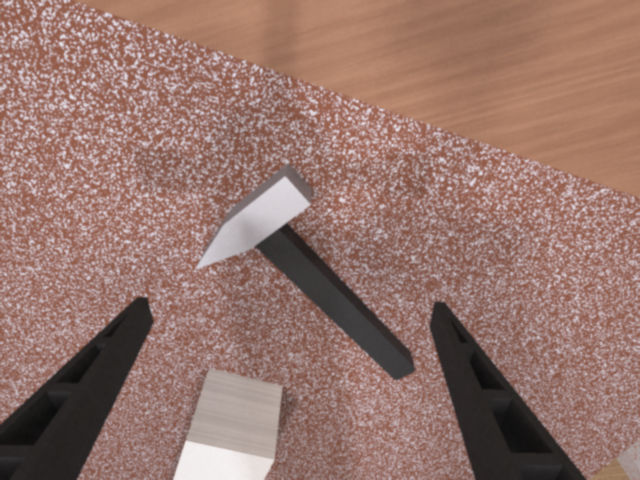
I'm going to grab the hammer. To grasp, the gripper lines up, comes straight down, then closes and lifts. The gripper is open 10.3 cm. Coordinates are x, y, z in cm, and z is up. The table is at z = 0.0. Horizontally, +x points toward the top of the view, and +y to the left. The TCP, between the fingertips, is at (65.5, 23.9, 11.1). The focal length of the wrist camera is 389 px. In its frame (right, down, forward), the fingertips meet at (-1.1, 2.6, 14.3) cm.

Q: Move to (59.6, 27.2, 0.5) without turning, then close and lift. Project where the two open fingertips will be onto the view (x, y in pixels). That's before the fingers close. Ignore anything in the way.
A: (181, 273) and (332, 275)

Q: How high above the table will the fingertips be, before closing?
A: 0.5 cm

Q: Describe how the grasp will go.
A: A finger hits the hammer on the way in.
